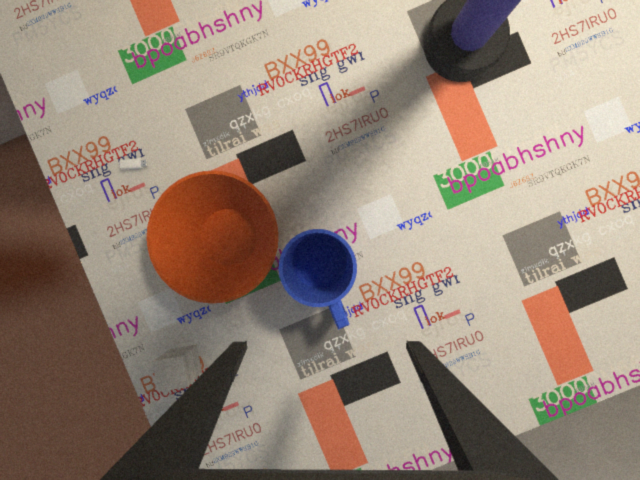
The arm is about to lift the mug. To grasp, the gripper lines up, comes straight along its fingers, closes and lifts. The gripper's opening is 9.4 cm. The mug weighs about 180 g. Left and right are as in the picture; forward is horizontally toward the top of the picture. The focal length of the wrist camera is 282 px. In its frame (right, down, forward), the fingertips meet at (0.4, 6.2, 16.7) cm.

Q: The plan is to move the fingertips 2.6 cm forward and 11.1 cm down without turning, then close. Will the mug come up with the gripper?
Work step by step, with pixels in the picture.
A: Open fingertips: (278, 275) and (374, 275)
Their height above the table: 5.8 cm
Way in: clear.
The fingers overlap it by 2.4 cm from their tips.
Width at the pads: 6.8 cm
Once gripped, the pads press on it about 20° from head-on.
Weight: about 180 g
Center of mass: (321, 268)
The pads can hold that.
Answer: Yes.

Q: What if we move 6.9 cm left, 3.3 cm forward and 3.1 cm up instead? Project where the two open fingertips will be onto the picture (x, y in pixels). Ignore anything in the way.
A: (87, 299) and (279, 298)

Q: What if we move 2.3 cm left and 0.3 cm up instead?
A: (206, 345) and (367, 345)

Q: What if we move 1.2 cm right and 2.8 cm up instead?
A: (256, 365) and (447, 365)

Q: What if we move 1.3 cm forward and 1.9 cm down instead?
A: (254, 313) and (397, 313)
